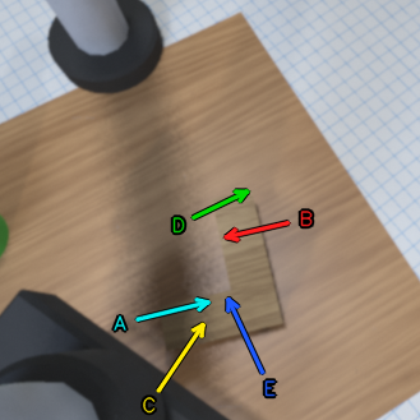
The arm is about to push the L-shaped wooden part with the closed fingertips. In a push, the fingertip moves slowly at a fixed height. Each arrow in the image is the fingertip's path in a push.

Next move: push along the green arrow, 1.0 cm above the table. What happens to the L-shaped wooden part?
It slides, and turns clockwise by about 20° (seen from above).
